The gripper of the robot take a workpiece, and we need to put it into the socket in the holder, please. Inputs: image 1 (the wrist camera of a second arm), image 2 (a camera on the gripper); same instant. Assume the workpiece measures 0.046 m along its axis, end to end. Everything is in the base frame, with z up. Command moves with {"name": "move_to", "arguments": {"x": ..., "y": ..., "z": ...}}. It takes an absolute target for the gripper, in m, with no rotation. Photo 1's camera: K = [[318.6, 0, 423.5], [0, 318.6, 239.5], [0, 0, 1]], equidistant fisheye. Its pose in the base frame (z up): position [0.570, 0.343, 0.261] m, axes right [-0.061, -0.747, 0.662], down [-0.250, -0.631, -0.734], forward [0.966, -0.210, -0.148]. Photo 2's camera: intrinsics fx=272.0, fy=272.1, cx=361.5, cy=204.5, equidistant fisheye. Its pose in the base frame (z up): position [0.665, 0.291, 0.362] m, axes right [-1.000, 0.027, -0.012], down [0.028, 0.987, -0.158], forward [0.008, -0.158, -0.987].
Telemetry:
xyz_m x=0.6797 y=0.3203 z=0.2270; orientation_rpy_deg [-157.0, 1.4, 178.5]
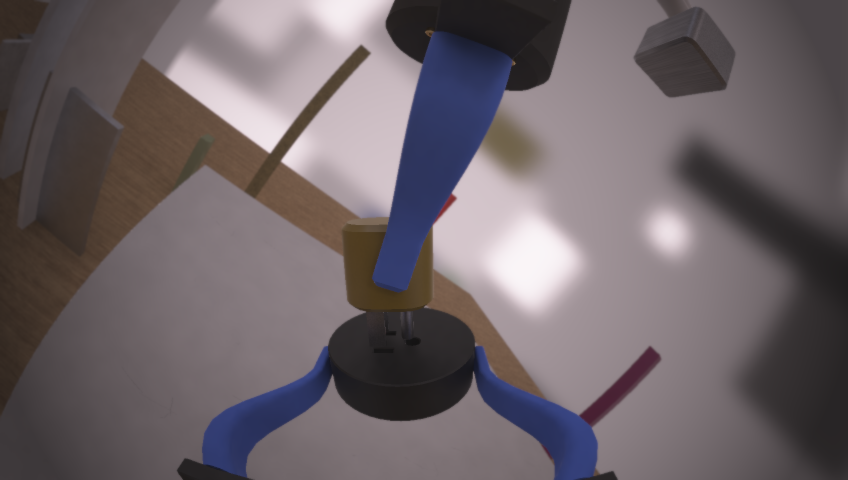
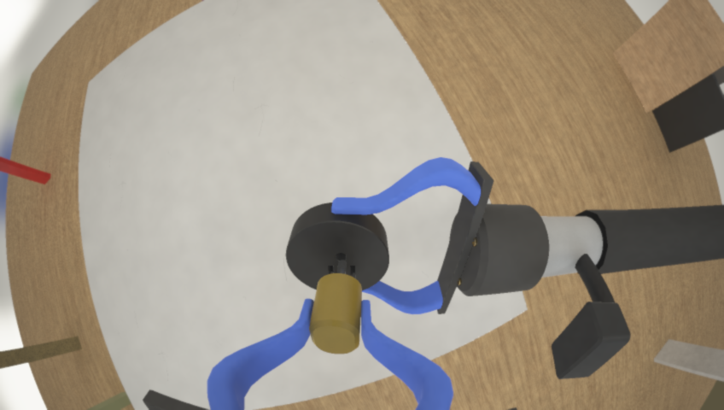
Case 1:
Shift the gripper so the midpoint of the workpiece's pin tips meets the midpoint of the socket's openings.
{"name": "move_to", "arguments": {"x": 0.6806, "y": 0.3175, "z": 0.2266}}
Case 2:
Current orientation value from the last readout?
[-157.0, 1.4, 178.5]
